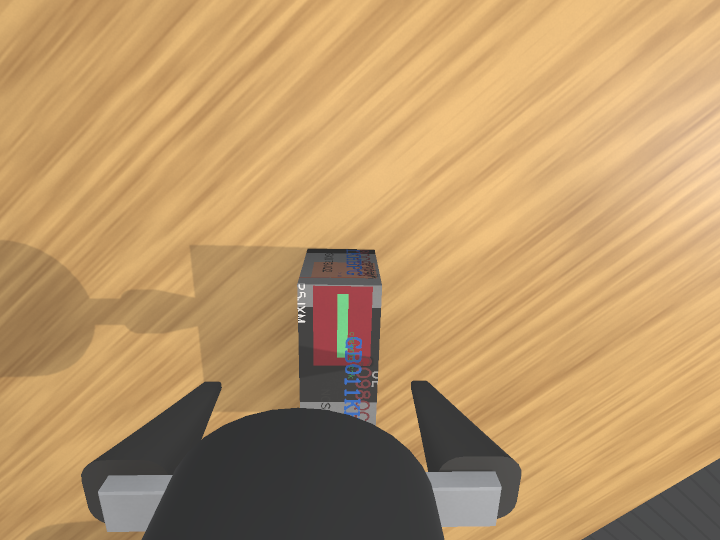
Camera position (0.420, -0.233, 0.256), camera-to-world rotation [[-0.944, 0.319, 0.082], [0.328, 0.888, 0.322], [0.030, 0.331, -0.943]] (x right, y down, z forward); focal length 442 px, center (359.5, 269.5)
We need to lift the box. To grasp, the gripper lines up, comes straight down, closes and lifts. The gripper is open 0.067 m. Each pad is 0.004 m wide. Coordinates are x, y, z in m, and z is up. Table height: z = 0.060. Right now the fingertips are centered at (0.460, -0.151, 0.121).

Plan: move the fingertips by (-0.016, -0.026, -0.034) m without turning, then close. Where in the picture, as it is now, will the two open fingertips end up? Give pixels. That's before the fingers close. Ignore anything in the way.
(251, 274) and (417, 274)

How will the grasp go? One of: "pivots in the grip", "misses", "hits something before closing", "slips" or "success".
success
